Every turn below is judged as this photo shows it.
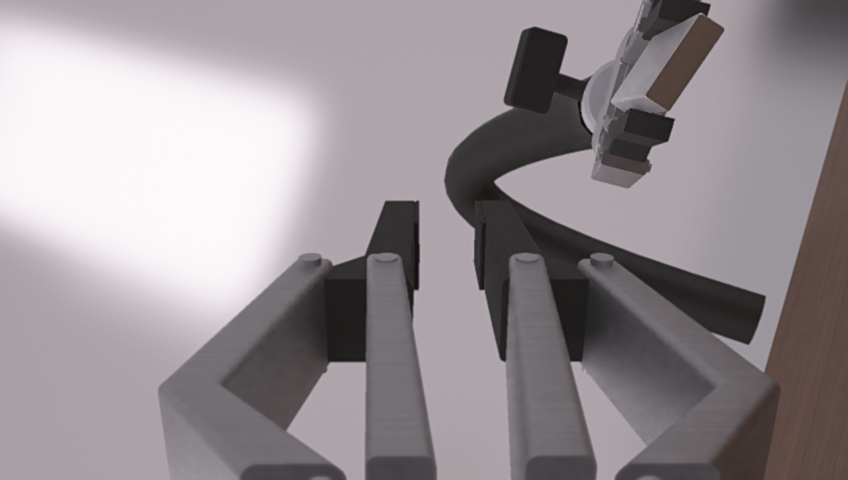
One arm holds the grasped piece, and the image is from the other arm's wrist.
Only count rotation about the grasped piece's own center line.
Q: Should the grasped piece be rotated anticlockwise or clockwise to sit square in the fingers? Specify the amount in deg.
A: 18° anticlockwise
